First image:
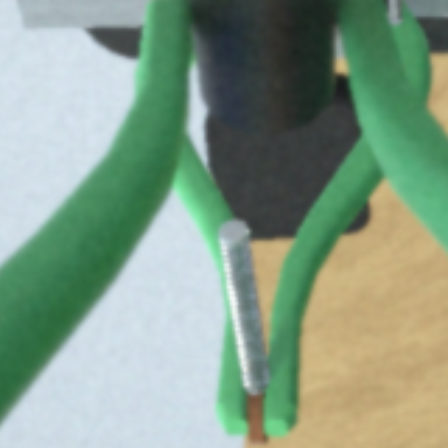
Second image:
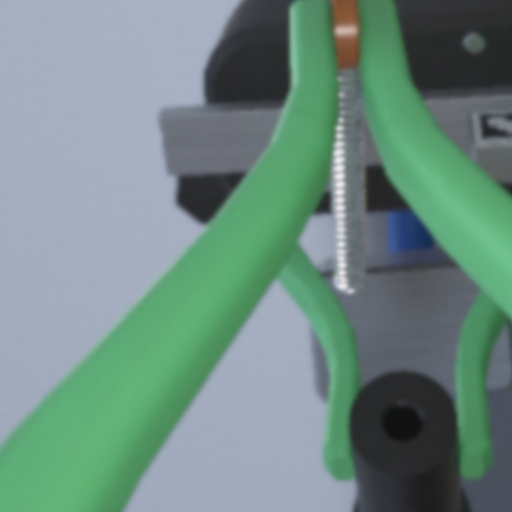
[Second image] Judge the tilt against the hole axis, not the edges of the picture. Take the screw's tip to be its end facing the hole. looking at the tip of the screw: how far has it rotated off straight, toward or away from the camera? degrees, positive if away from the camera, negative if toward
-7°

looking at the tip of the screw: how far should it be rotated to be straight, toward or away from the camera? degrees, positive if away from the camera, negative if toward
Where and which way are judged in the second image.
+7°

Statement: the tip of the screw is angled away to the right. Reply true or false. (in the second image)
false

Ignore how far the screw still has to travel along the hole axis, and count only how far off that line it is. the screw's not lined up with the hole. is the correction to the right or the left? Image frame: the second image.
to the right

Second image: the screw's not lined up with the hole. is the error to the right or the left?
to the left
